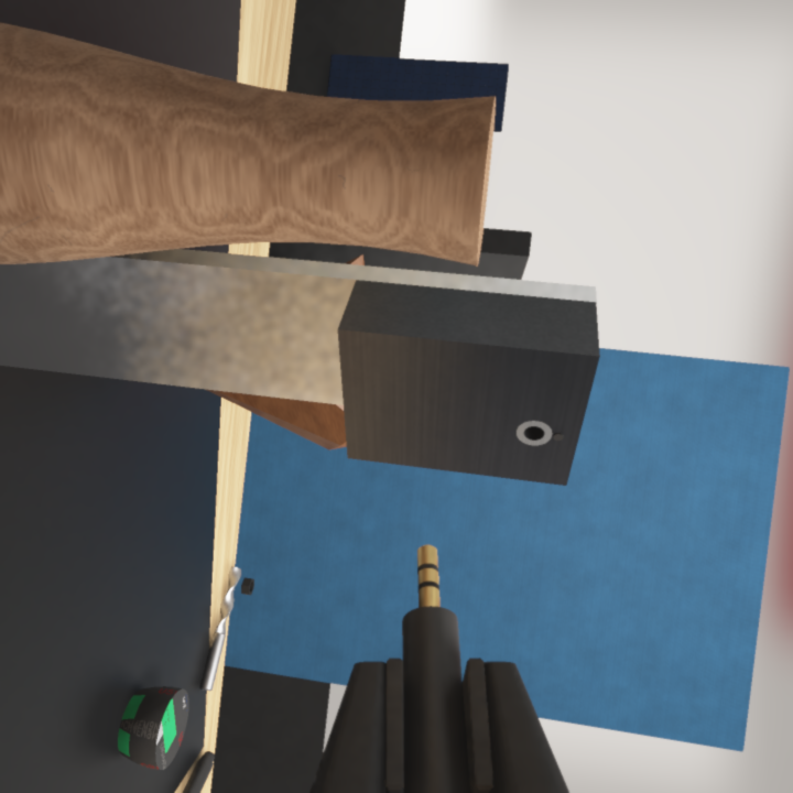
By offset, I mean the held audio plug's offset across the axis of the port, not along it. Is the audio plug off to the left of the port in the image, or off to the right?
It's off to the left.
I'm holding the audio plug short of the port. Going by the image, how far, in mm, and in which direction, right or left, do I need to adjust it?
17.9 mm, right
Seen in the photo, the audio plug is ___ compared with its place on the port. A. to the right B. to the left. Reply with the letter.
B
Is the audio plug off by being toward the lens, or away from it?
Toward the lens, 2.3 mm.
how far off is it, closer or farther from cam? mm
closer, 2.3 mm
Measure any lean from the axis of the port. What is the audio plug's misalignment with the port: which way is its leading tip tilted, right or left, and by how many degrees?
Left, 10 degrees
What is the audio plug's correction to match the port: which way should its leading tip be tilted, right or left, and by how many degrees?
Right, 10 degrees
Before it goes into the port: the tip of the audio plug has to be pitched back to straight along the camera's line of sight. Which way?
Toward the lens
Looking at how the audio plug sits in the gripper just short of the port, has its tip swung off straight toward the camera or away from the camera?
Its tip has swung 2° away from the camera.
